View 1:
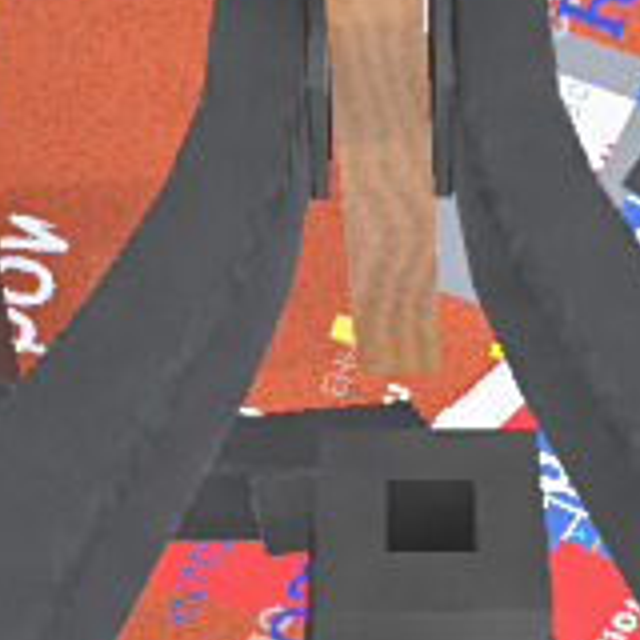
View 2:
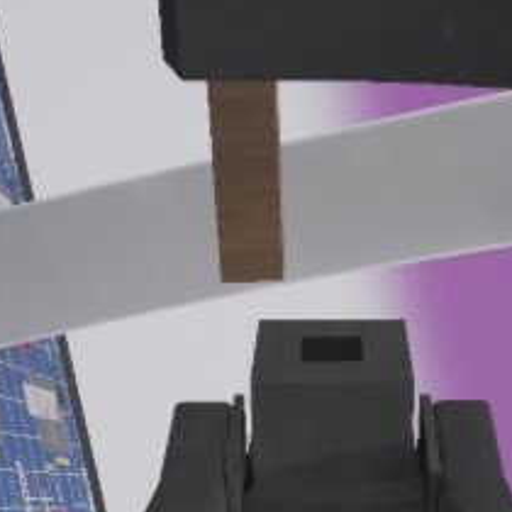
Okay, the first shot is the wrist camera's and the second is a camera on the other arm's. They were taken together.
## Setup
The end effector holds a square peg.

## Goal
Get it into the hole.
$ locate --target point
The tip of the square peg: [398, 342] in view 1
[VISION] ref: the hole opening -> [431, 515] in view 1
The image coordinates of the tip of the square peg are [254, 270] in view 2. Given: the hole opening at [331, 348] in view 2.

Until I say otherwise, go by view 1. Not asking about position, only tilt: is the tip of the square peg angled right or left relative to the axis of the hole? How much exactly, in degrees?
3° right

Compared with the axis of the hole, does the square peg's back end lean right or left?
Left
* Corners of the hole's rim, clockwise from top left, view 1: [385, 480], [474, 479], [478, 551], [385, 552]

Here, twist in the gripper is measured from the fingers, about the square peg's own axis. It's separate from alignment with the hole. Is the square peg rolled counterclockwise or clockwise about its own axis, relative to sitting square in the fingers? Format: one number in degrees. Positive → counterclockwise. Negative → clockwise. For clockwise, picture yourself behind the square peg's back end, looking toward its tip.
0
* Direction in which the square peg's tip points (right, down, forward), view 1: [0.05, 0.83, 0.55]
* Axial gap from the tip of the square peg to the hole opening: 11.6 mm
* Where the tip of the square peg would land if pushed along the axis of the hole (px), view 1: [399, 433]

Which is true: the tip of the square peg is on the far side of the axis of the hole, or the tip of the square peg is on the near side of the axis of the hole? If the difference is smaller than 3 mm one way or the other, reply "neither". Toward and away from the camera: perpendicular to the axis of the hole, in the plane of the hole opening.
Far side
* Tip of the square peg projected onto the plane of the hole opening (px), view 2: [257, 357]
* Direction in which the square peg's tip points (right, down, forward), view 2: [0.01, 0.86, 0.52]
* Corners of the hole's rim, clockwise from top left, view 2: [301, 336], [361, 336], [363, 361], [300, 361]
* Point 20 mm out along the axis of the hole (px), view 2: [331, 195]
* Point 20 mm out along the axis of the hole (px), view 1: [433, 350]
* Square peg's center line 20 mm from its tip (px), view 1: [387, 164]
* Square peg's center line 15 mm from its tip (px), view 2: [247, 147]
